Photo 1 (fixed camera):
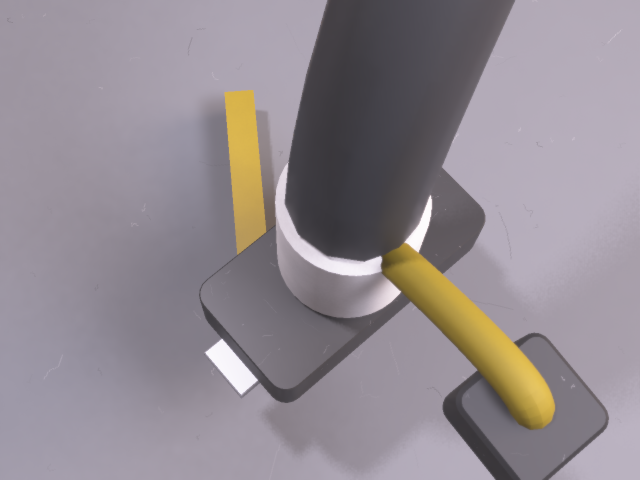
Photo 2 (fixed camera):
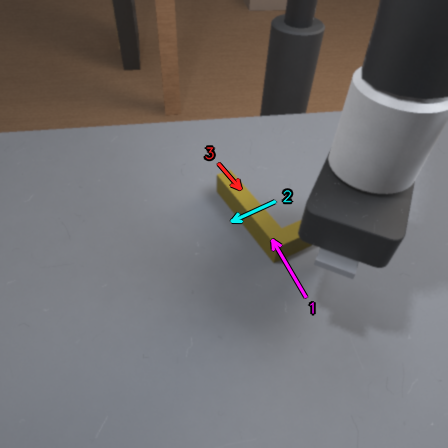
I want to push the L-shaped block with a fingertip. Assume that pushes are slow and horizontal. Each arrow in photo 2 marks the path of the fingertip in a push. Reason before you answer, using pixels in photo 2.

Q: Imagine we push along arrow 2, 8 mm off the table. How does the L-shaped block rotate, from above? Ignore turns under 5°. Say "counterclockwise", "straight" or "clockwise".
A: Center of mass: (259, 218)
Path: (274, 201) to (232, 221)
Looking along the push, its line passes 12 mm right of the center of mass.
Pushing on the right turns it counterclockwise.
Answer: counterclockwise
